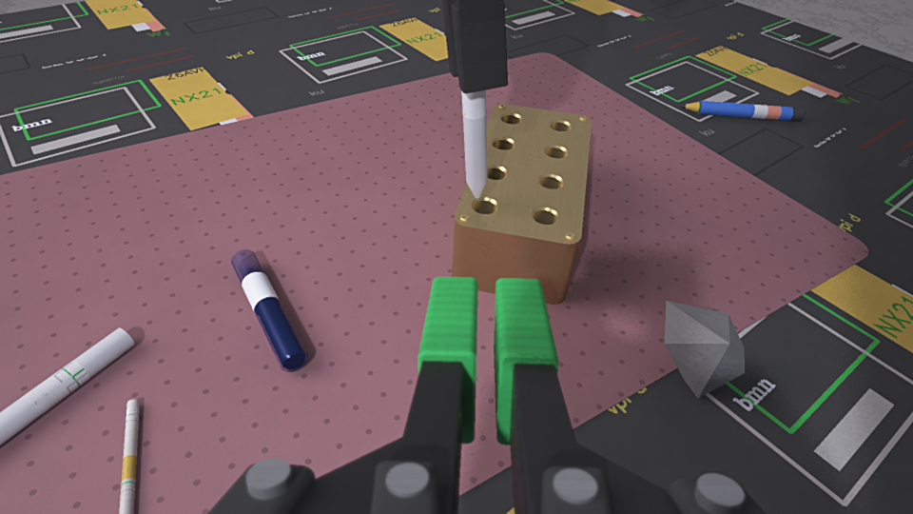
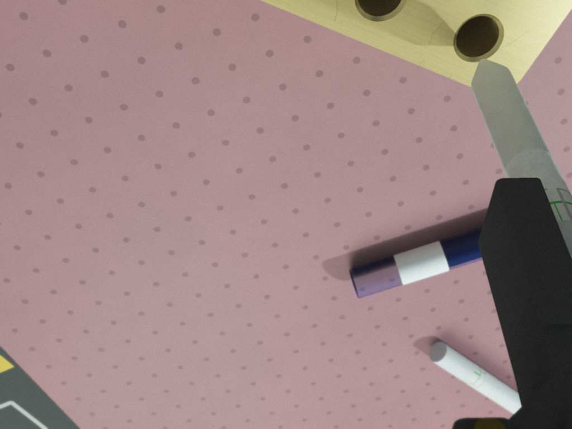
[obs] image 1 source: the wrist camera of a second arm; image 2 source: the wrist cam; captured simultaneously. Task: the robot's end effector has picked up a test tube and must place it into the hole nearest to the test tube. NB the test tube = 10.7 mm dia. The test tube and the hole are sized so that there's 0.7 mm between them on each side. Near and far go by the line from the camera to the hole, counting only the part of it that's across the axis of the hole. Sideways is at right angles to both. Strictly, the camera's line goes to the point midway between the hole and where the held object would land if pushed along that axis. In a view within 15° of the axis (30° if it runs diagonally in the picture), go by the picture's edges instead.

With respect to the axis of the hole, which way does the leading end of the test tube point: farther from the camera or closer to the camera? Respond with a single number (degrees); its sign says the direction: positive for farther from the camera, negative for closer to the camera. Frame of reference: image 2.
-1
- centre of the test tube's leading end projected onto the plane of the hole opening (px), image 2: [476, 53]
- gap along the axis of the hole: 6.2 mm
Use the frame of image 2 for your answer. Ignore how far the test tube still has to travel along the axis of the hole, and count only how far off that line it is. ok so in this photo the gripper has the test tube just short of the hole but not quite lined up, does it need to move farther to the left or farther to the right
farther to the right
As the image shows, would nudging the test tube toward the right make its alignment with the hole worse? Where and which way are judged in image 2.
No
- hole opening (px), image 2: [478, 38]
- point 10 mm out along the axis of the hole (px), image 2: [490, 54]
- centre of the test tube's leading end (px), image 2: [483, 62]
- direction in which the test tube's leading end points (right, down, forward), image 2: [-0.02, -0.68, 0.73]
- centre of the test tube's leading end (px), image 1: [477, 196]
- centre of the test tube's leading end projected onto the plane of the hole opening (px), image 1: [476, 206]
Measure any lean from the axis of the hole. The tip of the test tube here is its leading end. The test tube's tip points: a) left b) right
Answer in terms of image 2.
b
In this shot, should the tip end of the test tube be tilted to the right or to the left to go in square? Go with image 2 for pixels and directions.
It should be tilted to the left.
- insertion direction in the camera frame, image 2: [-0.10, -0.62, 0.78]
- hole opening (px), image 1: [484, 205]
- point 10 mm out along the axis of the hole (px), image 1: [486, 189]
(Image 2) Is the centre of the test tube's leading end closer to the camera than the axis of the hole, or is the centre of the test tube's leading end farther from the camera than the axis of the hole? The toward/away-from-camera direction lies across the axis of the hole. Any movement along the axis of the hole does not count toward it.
farther
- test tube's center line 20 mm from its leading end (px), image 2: [501, 104]
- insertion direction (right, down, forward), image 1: [-0.04, 0.73, 0.68]
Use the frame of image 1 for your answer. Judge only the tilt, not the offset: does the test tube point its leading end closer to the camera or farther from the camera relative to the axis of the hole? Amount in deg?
3 deg closer
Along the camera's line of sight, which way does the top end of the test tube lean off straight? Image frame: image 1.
Away from the camera
